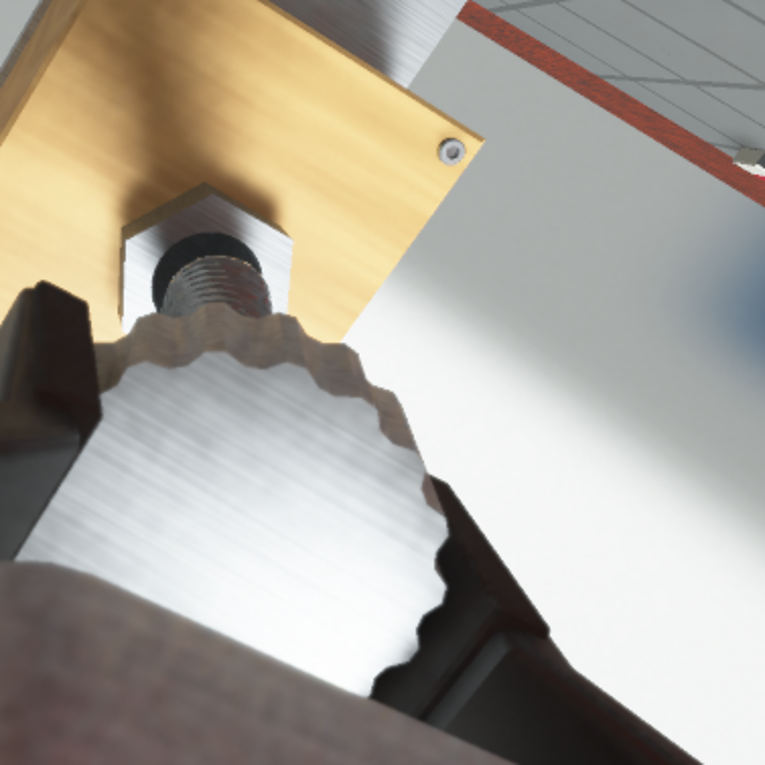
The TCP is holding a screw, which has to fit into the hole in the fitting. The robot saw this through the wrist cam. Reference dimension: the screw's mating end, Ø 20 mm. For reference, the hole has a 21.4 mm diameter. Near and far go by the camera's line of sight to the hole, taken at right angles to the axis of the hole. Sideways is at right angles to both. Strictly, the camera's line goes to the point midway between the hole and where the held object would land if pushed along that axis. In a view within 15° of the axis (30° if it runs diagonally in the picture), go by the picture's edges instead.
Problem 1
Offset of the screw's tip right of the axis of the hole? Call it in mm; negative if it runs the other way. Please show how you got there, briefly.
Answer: Tip at (218, 305), hole at (207, 286)
Gap along the axis ≈ 8.6 mm
Pushed straight in, it lands at (208, 286)
Its miss has a component of 1.0 px right
Scale that way ≈ 5.35 px/mm
Offset = 1.0 / 5.35 = 0.2 mm
Answer: 0.2

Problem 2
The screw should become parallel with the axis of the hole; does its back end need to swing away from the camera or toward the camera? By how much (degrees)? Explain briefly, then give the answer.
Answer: Tip at (218, 305)
50 mm back along its center line: (219, 450)
If it were straight, that would be at (299, 456)
The difference has a component of 36.2 px toward the camera
At about 6.64 px/mm, that's 36.2 / 6.64 = 5.5 mm
Its back end leans asin(5.5 / 50) = 6° that way, so its tip points away from the camera
Answer: Away, 6 degrees

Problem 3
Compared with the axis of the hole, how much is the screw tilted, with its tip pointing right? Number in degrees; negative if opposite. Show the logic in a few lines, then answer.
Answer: Tip at (218, 305)
50 mm back along its center line: (219, 450)
If it were straight, that would be at (299, 456)
The difference has a component of 67.3 px left
At about 7.66 px/mm, that's 67.3 / 7.66 = 8.8 mm
Its back end leans asin(8.8 / 50) = 10° that way, so its tip points right
Answer: 10
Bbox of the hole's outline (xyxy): [150, 232, 263, 337]
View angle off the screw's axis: 22 degrees
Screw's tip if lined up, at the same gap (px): (216, 304)
